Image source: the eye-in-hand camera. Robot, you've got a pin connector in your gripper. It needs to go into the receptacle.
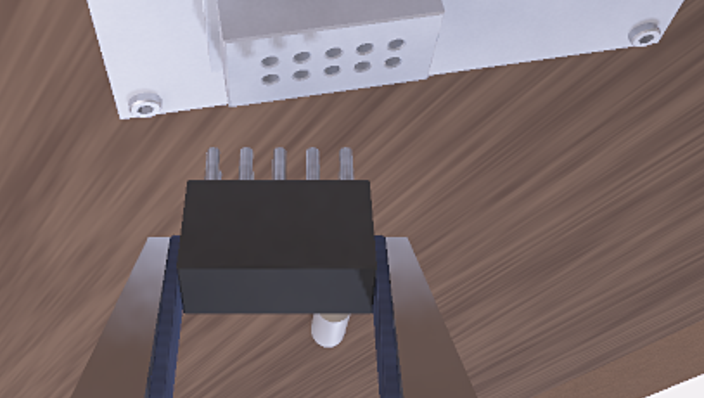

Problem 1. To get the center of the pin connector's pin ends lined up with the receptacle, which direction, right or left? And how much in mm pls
11.5 mm right
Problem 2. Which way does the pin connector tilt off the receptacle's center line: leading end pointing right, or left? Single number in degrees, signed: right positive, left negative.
8
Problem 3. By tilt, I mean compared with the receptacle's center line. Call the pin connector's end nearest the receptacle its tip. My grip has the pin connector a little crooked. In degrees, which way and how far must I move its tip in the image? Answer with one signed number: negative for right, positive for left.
8°
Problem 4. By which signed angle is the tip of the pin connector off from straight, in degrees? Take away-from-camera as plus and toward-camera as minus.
+15°
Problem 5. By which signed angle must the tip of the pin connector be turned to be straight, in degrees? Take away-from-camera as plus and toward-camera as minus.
-15°
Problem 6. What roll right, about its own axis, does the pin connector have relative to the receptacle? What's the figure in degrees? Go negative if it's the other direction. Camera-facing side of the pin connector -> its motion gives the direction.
0
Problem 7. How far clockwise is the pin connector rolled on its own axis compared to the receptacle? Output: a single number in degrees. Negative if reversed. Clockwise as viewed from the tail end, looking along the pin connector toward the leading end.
0
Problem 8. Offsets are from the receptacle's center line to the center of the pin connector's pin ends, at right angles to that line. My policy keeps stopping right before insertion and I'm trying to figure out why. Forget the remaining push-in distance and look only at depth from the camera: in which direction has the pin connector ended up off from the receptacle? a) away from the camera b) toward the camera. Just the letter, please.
a
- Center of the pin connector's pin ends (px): [279, 162]
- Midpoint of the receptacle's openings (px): [333, 62]
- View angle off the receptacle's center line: 58 degrees
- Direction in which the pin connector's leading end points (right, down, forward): [0.00, -0.62, 0.78]
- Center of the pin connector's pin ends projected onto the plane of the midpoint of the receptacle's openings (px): [267, 92]
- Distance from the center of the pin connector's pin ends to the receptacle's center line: 12.5 mm
